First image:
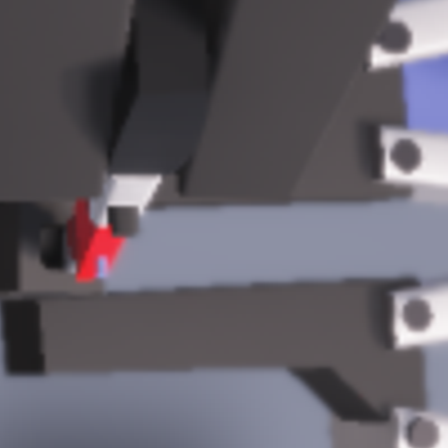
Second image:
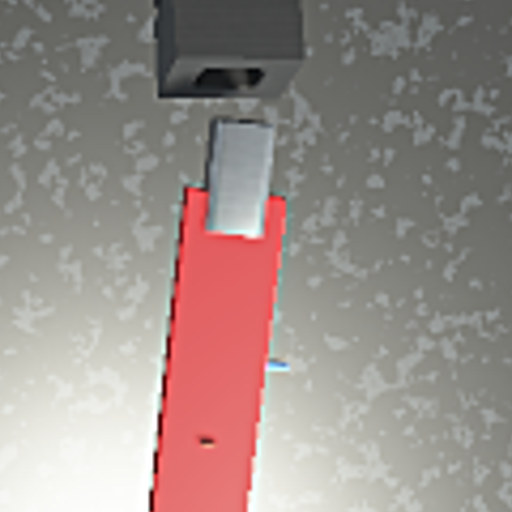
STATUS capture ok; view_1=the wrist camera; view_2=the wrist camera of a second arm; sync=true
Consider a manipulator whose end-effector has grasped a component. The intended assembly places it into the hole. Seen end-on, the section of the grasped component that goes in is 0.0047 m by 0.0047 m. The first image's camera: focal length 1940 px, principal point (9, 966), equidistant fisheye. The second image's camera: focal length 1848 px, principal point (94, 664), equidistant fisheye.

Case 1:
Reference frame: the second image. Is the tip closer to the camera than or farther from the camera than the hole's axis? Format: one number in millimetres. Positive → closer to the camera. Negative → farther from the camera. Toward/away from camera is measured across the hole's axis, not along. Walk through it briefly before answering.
The second image: tip at (243, 121), hole at (229, 79)
The first image: tip at (85, 251), hole at (63, 246)
Let g be the gap along the axis, d the offset away from the second image's camera, and s the offset to the right in the second image
s ≈ 0.9 mm
In the second image it looks 3.3 mm out along the axis: 0.95 g + 0.32 d = 3.3
In the first image it looks 2.2 mm out along the axis: 0.43 g - 0.9 d + 0.03 s = 2.2
Solving: g = 3.7 mm, d = -0.7 mm
So: 0.7

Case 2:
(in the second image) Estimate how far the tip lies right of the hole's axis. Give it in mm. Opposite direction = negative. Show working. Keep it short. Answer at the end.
Tip at (243, 121), hole at (229, 79)
Gap along the axis ≈ 3.7 mm
Pushed straight in, it lands at (240, 76)
Its miss has a component of 11.2 px right
Scale that way ≈ 12.89 px/mm
Offset = 11.2 / 12.89 = 0.9 mm
So: 0.9

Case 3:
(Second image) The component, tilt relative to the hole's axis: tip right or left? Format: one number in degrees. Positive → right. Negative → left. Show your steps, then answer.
Tip at (243, 121)
30 mm back along its center line: (199, 492)
If it were straight, that would be at (263, 506)
The difference has a component of 64.8 px left
At about 12.86 px/mm, that's 64.8 / 12.86 = 5.0 mm
Its rear end leans asin(5.0 / 30) = 10° that way, so its tip points right
So: 10

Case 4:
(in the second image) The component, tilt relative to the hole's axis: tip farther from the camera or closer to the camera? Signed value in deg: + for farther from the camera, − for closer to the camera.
-21

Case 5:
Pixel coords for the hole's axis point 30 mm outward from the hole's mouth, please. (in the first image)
(202, 226)

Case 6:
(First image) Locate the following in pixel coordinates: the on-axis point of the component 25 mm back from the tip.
(103, 207)

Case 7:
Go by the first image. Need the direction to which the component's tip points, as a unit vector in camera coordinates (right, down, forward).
[-0.03, -0.20, 0.98]

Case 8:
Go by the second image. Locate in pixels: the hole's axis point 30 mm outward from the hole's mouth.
(249, 458)

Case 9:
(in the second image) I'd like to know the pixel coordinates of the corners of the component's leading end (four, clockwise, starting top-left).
(209, 115), (267, 122), (278, 127), (217, 120)

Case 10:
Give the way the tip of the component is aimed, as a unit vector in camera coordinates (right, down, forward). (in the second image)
[0.10, -0.93, -0.36]

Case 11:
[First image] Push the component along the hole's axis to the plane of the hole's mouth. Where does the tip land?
(70, 253)

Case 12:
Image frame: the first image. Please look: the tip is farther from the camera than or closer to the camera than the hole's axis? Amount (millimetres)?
0.7 mm farther

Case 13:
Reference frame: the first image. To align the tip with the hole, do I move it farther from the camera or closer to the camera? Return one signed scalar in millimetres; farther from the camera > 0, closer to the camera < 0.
-0.7
